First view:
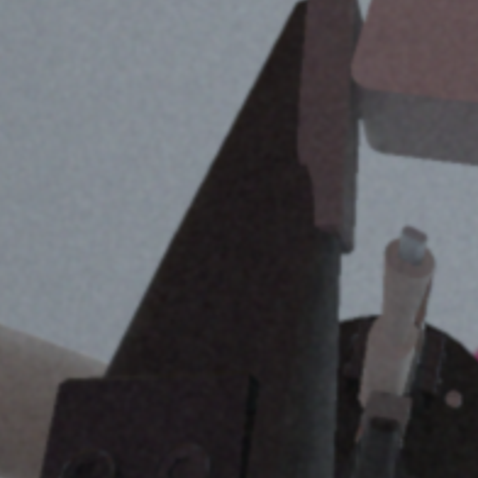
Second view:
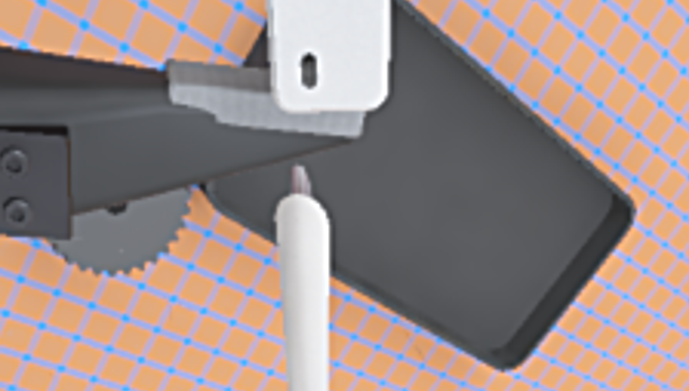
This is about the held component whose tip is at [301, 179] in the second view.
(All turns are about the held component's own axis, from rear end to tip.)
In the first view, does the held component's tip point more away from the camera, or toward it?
Toward

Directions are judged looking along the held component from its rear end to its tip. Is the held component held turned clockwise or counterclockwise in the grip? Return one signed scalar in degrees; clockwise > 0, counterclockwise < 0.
-18.1

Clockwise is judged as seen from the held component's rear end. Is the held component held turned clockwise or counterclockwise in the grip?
Counterclockwise

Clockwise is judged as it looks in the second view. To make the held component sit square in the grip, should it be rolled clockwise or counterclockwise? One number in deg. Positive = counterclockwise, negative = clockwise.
-18.1
